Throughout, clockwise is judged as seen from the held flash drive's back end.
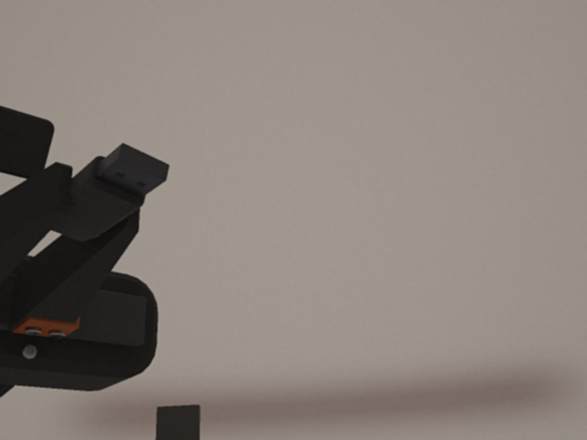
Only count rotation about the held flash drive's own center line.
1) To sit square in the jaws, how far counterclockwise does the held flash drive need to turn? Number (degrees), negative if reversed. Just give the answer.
-8.4
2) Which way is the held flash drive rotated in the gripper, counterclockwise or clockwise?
counterclockwise
